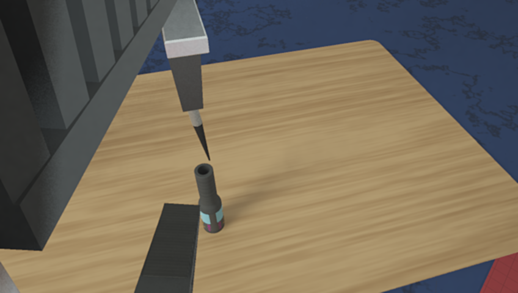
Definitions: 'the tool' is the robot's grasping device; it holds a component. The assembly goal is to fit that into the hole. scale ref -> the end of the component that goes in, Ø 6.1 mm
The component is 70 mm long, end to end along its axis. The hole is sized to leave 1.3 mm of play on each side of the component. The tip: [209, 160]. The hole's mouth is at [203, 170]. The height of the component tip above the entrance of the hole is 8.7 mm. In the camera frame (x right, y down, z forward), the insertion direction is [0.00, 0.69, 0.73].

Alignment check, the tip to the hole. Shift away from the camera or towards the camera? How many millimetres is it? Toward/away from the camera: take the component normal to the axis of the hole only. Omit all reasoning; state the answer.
Towards, 0.3 mm
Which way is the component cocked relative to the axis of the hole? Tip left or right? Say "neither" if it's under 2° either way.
Right
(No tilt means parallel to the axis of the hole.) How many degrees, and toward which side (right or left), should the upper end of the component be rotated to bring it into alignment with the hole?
6° to the right
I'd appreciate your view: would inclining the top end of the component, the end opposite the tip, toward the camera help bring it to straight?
Yes
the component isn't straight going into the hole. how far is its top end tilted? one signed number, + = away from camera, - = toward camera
+4°
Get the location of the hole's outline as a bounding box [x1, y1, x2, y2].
[197, 165, 209, 174]
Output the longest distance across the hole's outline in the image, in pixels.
12 px
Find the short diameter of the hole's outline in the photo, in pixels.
9 px
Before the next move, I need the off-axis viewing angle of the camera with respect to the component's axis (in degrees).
46°
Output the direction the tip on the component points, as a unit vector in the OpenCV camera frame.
[0.13, 0.71, 0.69]
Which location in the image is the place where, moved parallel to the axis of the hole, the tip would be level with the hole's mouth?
[210, 168]
